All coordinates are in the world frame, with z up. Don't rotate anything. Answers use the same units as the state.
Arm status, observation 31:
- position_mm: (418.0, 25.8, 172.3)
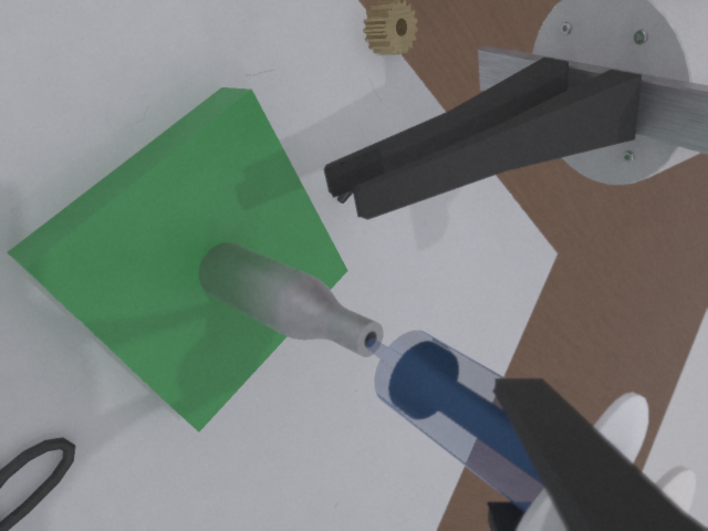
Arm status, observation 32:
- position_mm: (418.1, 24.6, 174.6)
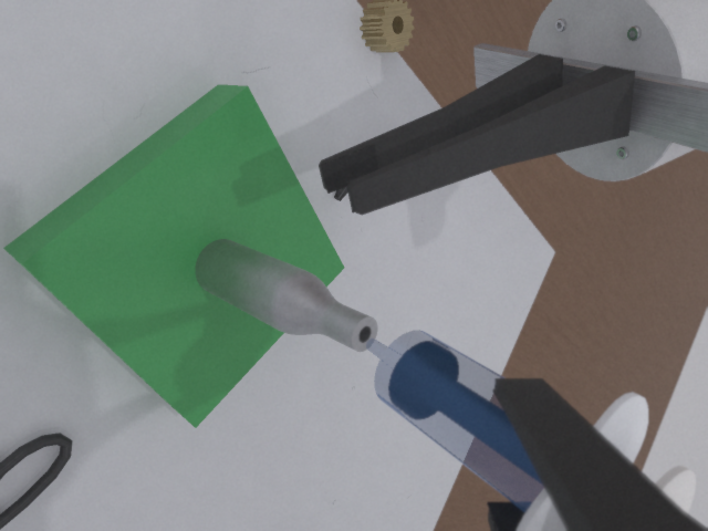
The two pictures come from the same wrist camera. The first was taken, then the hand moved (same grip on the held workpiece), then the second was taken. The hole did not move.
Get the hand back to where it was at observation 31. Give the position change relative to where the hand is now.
(-0.1, 1.2, -2.3)

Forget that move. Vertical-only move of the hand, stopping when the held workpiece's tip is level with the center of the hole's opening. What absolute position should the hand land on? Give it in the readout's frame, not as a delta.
(418.1, 24.6, 167.4)
